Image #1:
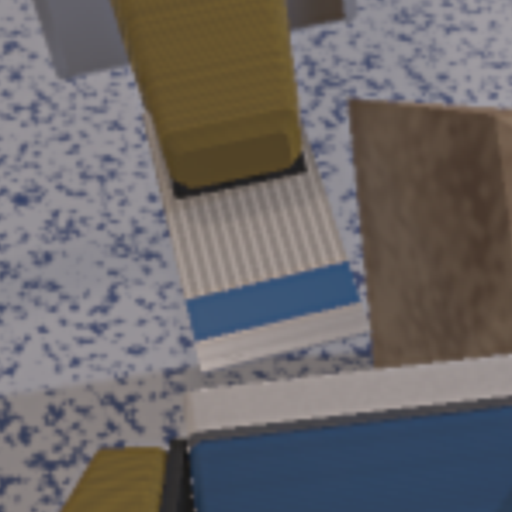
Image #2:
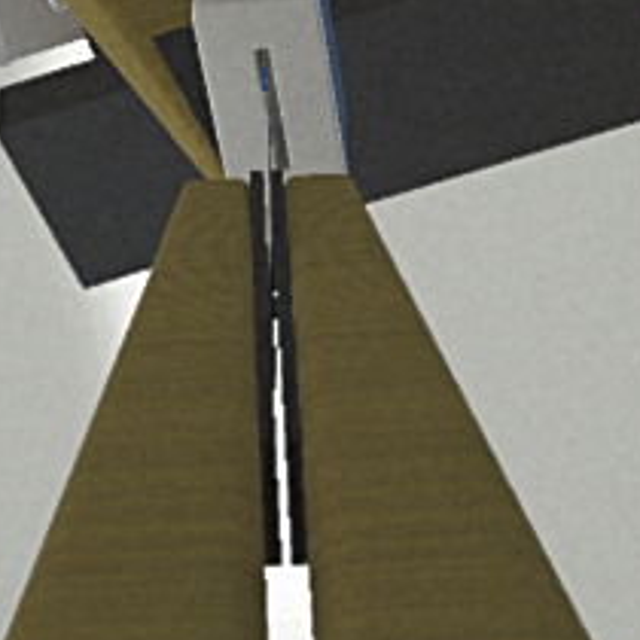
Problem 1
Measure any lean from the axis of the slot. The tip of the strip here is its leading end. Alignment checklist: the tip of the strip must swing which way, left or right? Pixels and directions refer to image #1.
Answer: left

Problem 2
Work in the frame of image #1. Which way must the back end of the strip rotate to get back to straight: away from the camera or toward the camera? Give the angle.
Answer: Toward the camera, 2°

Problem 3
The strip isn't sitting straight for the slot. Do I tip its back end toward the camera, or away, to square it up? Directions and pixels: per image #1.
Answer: Toward

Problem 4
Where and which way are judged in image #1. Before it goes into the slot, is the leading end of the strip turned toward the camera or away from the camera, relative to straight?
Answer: toward

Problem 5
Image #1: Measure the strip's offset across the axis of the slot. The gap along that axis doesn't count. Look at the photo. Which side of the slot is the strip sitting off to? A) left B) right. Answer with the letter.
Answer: A

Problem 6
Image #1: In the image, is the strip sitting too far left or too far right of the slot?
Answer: Left

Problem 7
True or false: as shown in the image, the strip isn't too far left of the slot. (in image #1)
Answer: False
